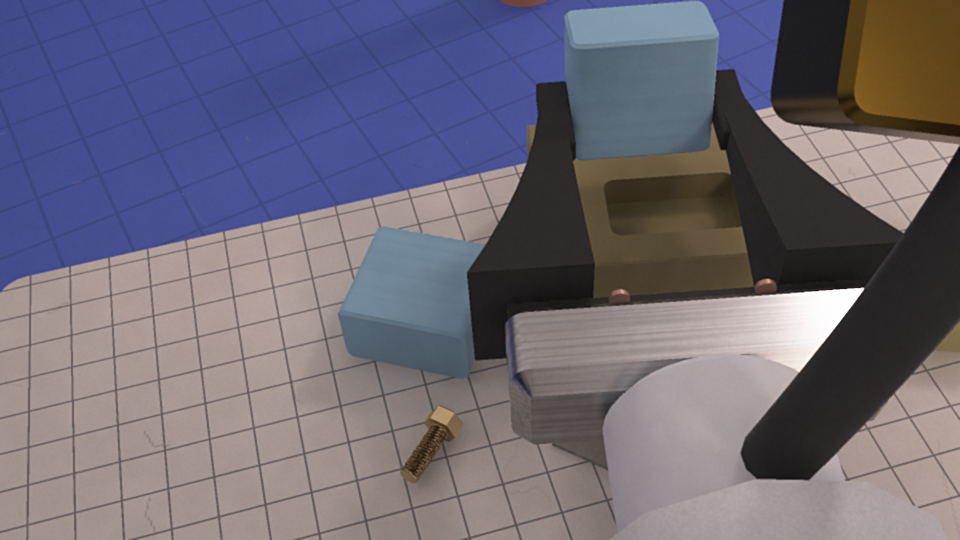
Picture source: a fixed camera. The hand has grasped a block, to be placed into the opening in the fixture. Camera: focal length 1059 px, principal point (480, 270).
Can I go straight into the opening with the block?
No. Swing the block's rear end 3° right and 10° towards the camera, pivoting on its bottom. Shift the block 13 mm right and 7 mm towards the camera. Then slide it straight in.

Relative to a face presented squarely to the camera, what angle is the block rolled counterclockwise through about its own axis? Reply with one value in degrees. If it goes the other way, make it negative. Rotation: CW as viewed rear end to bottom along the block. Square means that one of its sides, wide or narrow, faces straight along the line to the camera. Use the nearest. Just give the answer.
10

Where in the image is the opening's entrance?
(673, 203)

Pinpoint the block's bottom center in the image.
(636, 136)

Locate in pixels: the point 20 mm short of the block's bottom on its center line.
(638, 77)

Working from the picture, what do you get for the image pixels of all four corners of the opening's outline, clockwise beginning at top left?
(602, 180), (732, 171), (748, 226), (611, 236)

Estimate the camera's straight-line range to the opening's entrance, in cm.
33.0 cm

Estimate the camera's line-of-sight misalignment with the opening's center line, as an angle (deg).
44

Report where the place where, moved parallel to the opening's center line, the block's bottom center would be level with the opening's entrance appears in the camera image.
(632, 182)

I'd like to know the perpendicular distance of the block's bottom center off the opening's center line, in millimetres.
15
